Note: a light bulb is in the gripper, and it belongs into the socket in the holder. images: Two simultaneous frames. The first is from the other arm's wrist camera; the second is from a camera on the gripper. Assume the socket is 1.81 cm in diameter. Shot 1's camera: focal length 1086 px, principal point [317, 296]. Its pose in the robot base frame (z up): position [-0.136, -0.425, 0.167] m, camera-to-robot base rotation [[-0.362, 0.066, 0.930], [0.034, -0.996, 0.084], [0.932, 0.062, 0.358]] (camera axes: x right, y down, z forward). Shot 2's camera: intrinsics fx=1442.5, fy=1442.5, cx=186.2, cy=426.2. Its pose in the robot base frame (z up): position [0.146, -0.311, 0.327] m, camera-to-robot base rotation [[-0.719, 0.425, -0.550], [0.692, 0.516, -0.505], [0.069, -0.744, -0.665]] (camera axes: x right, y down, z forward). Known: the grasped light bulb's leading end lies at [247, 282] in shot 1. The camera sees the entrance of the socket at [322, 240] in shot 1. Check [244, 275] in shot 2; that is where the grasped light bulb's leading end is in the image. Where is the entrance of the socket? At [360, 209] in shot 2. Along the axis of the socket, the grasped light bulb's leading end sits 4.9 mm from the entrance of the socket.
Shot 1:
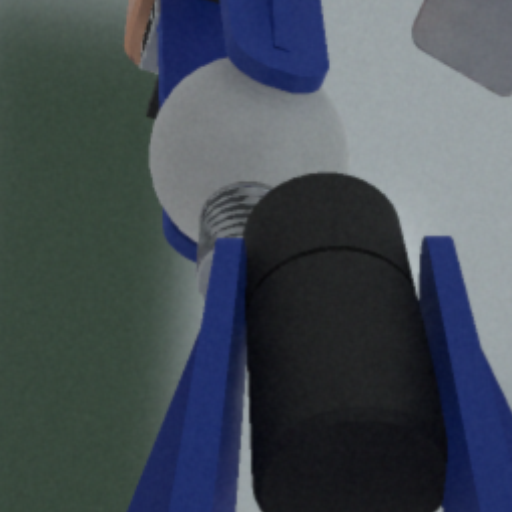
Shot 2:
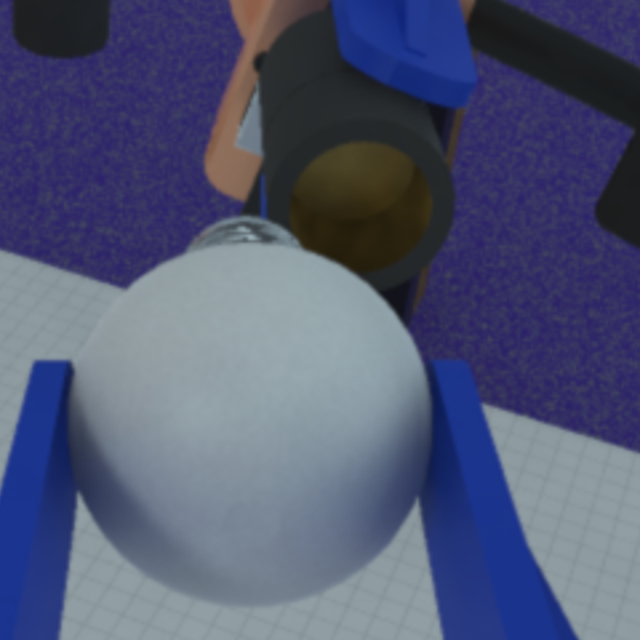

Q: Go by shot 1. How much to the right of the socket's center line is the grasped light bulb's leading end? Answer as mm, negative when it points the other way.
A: -12

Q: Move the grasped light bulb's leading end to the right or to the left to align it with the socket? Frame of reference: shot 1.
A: Right

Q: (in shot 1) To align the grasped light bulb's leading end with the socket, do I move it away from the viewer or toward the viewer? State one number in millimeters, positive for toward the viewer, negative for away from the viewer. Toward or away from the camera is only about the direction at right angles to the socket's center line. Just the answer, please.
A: +11

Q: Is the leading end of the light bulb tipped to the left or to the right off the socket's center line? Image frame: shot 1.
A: Left

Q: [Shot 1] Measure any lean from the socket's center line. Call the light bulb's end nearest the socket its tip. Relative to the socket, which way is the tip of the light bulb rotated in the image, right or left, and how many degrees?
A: Left, 2 degrees
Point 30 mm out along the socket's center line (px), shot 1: [308, 138]
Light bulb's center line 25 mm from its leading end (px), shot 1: [249, 197]
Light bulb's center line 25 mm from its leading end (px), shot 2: [247, 364]
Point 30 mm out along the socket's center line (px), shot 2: [381, 319]
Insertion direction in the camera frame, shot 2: [0.02, -0.53, 0.85]
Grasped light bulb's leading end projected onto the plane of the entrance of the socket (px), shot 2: [244, 258]
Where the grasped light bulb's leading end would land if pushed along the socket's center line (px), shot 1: [247, 301]

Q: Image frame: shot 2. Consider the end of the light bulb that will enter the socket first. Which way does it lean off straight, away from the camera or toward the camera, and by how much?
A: Away from the camera, 3°

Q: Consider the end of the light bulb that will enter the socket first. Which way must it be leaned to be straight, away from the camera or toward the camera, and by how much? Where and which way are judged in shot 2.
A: Toward the camera, 3°
